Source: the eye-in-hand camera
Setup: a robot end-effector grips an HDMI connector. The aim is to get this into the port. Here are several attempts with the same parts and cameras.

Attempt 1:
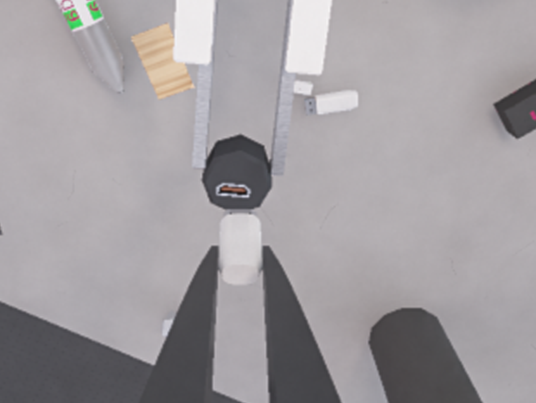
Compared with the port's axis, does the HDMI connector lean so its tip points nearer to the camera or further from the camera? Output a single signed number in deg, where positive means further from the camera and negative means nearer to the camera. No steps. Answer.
0

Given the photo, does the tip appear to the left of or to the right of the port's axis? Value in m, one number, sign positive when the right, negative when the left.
+0.0036

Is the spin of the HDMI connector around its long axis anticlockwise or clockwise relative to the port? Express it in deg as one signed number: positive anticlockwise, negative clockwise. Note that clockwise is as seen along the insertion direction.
+5

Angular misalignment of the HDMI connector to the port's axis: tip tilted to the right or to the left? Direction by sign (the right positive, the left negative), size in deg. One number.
-1

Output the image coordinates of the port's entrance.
(233, 190)

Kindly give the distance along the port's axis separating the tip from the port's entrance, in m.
0.0271 m

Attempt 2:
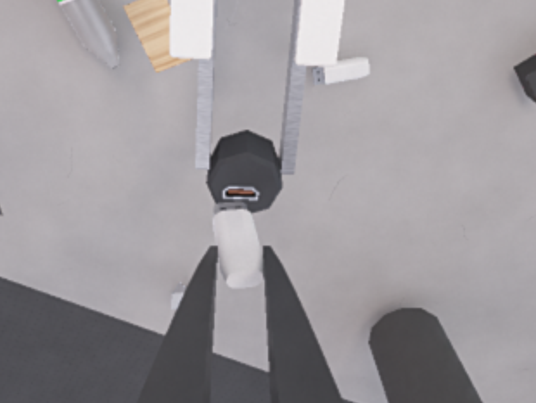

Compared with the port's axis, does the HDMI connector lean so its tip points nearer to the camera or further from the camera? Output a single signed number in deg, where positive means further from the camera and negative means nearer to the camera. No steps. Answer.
-1

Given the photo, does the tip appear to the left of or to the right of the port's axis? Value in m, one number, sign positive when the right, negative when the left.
-0.0047

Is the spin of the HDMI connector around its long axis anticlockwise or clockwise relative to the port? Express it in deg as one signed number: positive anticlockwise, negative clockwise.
+4

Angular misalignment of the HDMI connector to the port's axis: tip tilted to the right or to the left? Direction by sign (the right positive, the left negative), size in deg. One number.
-9

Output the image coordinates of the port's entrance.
(240, 193)

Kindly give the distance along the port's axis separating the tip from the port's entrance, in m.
0.0120 m

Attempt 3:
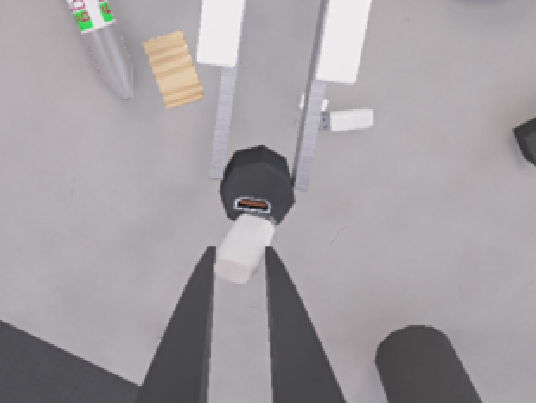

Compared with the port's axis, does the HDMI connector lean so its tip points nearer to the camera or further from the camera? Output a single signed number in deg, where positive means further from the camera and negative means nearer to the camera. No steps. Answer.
+2

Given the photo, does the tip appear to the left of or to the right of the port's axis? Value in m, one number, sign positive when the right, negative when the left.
+0.0029

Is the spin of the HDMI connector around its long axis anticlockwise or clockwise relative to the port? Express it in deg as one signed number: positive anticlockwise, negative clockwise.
0

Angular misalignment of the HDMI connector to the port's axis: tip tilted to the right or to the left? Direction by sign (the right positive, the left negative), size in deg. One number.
+14

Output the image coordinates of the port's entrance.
(252, 204)

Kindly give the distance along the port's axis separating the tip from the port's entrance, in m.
0.0085 m

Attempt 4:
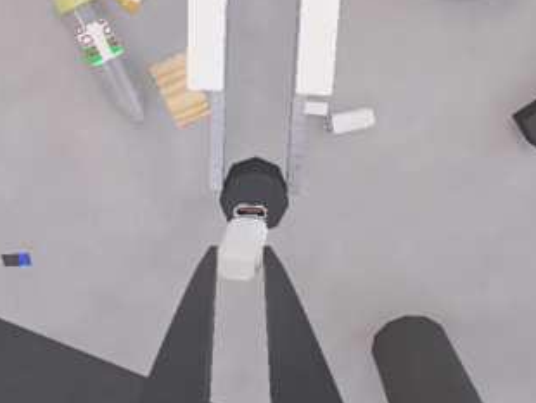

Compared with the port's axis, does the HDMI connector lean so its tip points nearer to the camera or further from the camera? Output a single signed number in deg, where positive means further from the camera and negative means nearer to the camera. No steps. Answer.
+5

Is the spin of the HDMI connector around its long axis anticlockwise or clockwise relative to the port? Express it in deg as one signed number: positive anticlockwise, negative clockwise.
+2

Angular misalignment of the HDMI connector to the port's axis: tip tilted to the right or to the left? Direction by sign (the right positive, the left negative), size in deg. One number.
+5

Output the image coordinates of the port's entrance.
(250, 211)

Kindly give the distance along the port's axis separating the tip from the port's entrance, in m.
0.0280 m

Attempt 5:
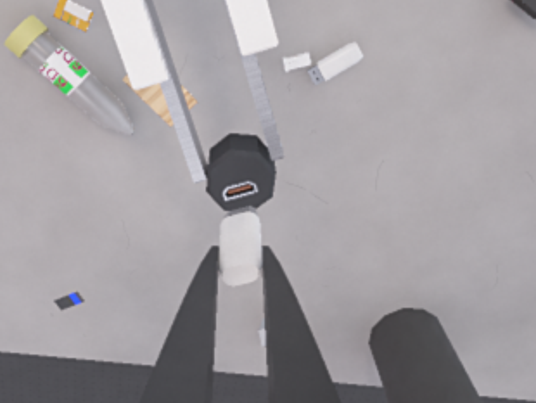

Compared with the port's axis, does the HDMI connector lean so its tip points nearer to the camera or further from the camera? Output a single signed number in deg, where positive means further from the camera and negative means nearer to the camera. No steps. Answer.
0

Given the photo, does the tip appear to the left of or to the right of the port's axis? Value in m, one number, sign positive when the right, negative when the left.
+0.0001

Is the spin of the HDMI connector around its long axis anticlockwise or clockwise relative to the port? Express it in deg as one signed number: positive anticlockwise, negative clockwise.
0

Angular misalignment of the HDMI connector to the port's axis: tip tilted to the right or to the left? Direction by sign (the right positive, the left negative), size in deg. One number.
0

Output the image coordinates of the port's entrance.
(239, 190)

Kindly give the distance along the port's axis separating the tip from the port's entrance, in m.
0.0209 m

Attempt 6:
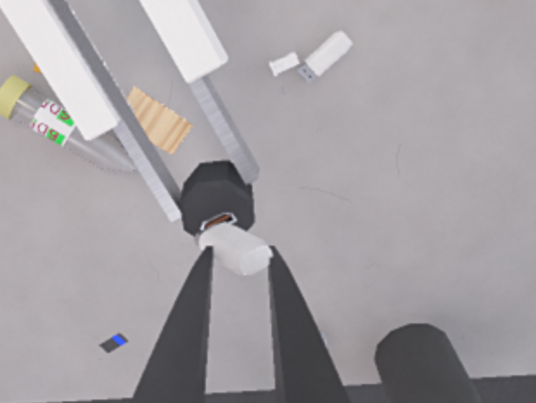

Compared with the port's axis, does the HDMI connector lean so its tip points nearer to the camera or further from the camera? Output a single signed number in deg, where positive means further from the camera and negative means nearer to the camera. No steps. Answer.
+20

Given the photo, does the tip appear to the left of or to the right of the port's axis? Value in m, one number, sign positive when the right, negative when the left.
-0.0036

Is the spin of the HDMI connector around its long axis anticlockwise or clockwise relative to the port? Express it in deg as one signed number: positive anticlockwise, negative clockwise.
-14

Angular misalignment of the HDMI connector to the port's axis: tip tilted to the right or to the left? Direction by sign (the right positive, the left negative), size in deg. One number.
-25

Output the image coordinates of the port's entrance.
(217, 222)

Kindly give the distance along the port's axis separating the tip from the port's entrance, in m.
0.0050 m

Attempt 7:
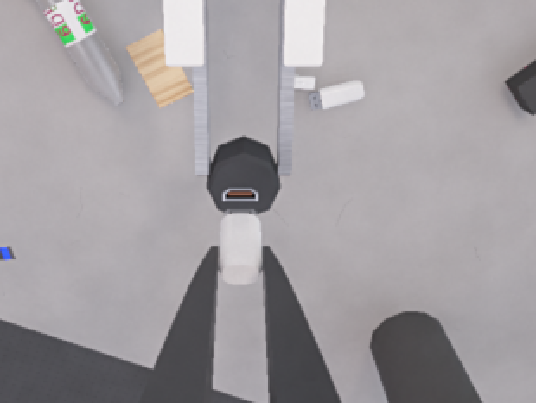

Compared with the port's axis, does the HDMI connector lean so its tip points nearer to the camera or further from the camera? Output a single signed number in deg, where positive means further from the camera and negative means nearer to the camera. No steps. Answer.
0

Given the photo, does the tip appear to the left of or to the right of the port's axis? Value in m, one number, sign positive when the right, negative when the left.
0.0000

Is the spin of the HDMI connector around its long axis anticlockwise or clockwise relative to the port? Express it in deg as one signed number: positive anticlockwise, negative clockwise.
0

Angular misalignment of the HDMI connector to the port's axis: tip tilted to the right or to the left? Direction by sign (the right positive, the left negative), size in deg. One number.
0

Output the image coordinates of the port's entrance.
(240, 194)

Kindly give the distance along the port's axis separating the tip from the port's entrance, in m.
0.0167 m

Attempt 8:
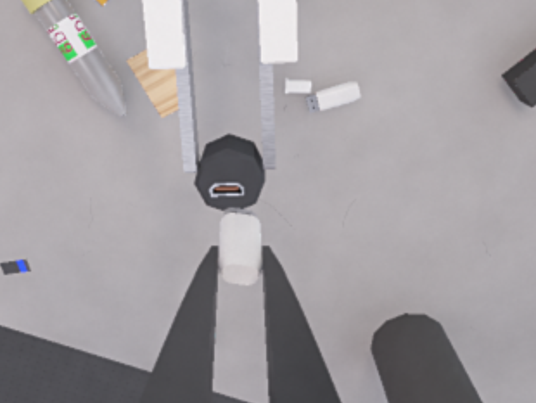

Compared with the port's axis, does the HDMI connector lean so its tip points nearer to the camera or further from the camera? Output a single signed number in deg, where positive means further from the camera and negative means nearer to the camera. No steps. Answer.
-2

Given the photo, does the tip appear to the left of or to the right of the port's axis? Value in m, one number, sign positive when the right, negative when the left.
+0.0070

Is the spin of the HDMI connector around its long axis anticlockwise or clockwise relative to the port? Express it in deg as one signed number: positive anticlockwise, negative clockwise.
-12

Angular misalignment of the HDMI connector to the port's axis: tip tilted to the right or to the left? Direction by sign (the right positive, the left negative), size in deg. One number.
-2

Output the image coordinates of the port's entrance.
(226, 189)

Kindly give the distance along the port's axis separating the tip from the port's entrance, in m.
0.0256 m
